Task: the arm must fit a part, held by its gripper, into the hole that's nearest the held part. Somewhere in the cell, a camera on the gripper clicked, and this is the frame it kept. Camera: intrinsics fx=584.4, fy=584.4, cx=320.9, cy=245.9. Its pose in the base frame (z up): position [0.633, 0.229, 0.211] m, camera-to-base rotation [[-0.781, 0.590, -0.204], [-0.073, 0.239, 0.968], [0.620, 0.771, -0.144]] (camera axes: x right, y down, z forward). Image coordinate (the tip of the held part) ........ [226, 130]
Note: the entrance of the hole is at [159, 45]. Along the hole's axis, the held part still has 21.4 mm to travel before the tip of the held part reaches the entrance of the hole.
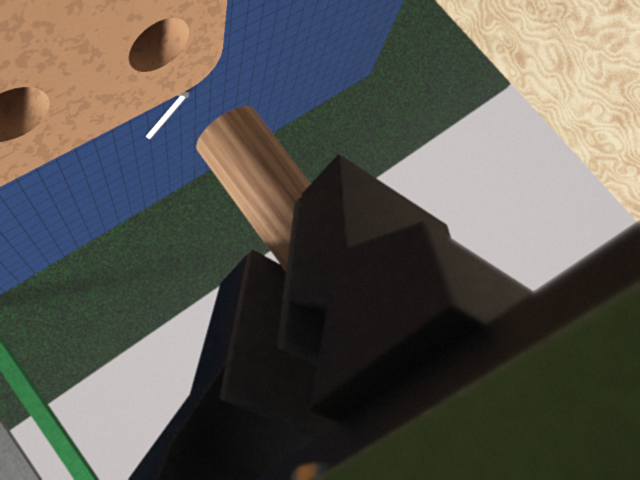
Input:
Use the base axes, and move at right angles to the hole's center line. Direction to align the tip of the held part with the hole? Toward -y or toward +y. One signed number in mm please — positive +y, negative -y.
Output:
2
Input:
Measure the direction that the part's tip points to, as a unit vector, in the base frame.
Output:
[-0.04, 0.01, -1.00]
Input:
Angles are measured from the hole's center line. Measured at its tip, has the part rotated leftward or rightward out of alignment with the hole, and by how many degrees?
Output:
Rightward, 2.0°
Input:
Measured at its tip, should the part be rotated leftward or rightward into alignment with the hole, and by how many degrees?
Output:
Leftward, 2.0°
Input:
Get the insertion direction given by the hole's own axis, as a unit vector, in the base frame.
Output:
[0.00, 0.00, -1.00]
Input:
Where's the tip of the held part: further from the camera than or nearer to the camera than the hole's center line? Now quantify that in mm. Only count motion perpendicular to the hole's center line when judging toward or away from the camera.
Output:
2 mm nearer
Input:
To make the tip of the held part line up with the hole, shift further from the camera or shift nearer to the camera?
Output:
further
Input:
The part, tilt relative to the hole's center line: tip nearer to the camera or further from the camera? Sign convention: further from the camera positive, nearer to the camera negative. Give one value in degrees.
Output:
0.9
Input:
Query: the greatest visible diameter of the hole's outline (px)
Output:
70
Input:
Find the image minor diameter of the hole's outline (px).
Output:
41
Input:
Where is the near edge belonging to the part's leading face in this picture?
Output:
[216, 118]
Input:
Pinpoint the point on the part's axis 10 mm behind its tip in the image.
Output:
[259, 174]
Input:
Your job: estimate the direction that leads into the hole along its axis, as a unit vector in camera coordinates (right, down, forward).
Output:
[-0.62, -0.77, 0.14]
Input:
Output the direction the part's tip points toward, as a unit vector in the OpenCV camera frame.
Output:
[-0.59, -0.79, 0.16]
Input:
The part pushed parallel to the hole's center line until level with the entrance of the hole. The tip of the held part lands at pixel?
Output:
[155, 42]
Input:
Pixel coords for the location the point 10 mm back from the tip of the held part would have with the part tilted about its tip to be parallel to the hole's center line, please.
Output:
[261, 173]
